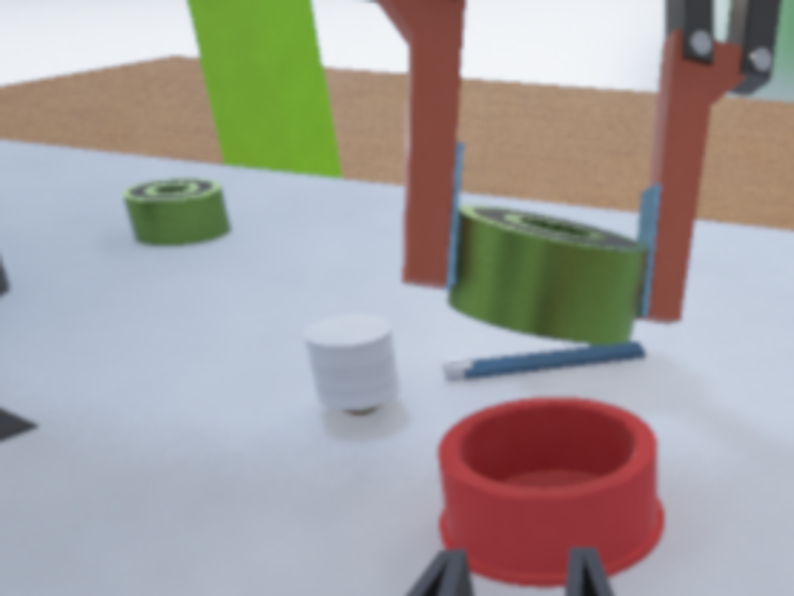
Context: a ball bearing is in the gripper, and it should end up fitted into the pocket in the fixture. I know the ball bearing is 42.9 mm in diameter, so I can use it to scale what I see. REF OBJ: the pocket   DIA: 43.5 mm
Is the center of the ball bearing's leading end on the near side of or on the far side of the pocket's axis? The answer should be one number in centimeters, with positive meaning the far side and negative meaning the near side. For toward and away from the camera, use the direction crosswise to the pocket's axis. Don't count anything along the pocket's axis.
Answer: -0.01
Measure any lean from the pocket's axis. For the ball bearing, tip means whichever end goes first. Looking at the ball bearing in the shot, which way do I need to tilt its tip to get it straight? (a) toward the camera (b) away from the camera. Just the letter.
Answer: b
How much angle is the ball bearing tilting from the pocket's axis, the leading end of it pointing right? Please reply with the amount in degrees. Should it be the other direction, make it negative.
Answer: -13
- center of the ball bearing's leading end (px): (540, 317)
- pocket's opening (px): (548, 442)
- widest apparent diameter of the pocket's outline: 175 px
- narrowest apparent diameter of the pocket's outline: 81 px
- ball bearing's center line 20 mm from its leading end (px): (555, 227)
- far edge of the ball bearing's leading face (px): (537, 298)
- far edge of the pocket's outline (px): (546, 404)
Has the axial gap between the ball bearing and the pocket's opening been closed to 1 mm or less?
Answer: no
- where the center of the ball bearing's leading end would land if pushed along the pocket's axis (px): (548, 442)
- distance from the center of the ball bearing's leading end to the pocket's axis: 0.01 cm
